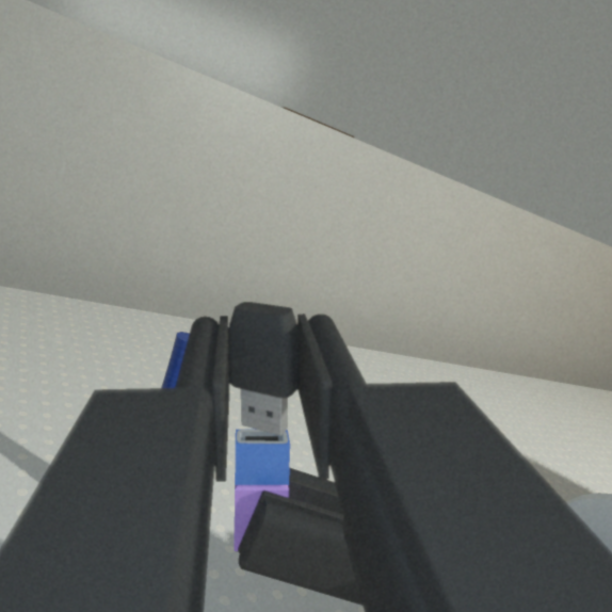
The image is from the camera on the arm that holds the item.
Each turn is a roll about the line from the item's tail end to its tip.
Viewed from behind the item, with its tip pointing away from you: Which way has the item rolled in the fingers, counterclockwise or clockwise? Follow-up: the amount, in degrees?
Clockwise, 28 degrees
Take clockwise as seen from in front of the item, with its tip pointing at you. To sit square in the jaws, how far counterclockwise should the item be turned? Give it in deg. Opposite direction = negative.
-28
